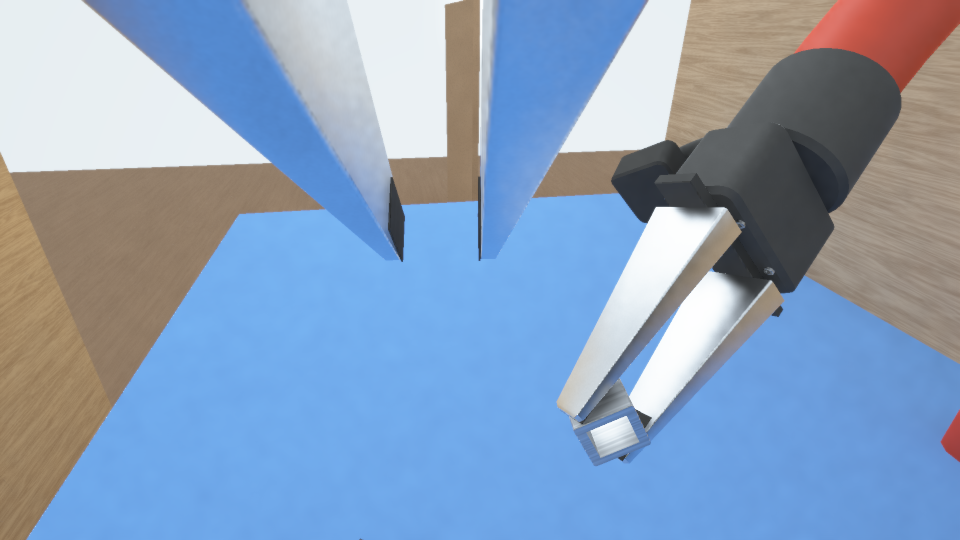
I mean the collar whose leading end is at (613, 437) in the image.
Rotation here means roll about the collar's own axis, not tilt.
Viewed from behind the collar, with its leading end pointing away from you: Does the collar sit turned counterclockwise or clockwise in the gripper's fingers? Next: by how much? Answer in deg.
counterclockwise, 14 deg
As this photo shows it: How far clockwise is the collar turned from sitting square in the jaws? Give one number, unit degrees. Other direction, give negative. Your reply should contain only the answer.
+14
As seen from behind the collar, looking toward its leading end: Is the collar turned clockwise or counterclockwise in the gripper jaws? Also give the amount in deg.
counterclockwise, 14 deg
